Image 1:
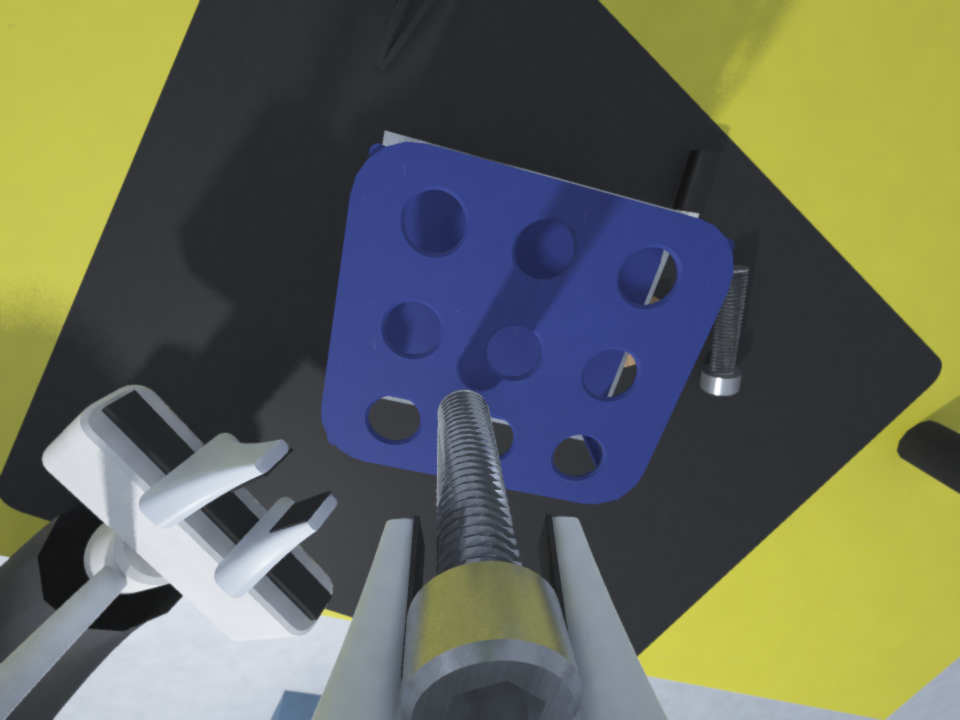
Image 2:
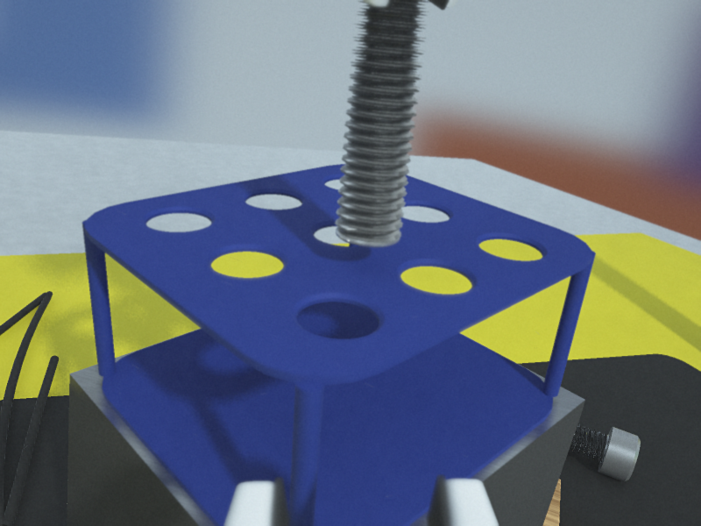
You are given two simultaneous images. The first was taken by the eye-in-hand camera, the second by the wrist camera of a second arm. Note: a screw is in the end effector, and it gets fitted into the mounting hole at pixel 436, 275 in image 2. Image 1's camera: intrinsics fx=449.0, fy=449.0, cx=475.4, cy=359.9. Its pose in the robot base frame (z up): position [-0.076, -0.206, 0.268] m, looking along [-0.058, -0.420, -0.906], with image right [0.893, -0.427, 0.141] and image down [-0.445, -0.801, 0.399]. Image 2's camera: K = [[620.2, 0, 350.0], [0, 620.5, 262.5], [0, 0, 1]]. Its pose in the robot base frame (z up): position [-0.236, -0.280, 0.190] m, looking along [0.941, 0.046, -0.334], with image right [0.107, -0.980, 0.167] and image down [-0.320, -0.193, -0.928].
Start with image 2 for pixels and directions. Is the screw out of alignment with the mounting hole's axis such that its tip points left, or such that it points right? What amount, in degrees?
Left, 1°
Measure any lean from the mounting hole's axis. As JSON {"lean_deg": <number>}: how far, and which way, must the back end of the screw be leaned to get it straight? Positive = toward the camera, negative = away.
{"lean_deg": 3}
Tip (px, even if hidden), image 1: (463, 411)
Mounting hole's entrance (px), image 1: (488, 439)
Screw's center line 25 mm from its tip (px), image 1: (467, 456)
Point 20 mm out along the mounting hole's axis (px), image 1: (491, 475)
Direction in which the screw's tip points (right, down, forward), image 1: [-0.07, -0.36, 0.93]
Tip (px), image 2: (367, 236)
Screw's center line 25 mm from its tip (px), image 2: (379, 131)
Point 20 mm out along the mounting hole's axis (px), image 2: (448, 197)
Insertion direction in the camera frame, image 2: [-0.08, 0.91, 0.42]
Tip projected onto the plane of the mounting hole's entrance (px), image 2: (364, 267)
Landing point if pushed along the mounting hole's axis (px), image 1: (463, 398)
